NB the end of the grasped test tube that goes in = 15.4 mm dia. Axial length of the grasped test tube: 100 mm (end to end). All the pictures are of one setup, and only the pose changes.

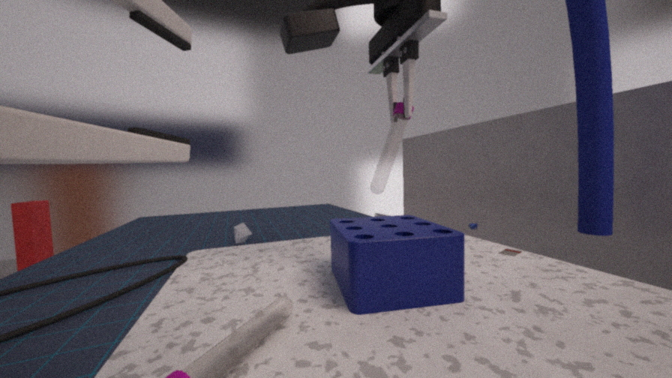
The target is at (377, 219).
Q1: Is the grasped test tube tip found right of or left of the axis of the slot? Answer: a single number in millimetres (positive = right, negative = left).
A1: -1.8
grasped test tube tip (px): (375, 193)
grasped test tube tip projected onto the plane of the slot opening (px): (375, 220)
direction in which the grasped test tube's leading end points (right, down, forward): [-0.32, 0.95, -0.01]
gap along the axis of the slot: 29.1 mm

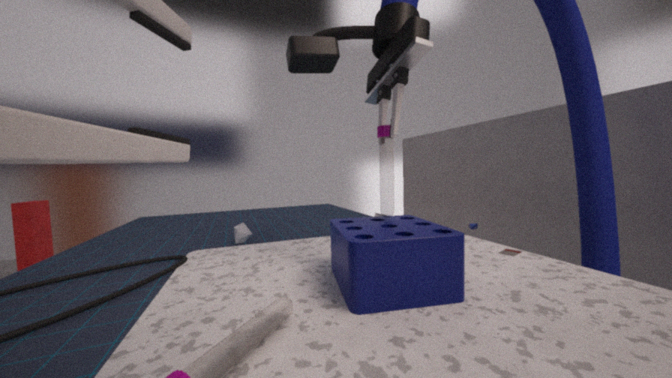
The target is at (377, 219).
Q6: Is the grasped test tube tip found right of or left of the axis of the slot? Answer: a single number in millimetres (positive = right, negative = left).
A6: 11.0
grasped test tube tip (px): (387, 217)
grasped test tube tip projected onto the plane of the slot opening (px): (387, 218)
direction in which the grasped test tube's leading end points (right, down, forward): [0.03, 1.00, 0.06]
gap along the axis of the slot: 1.9 mm
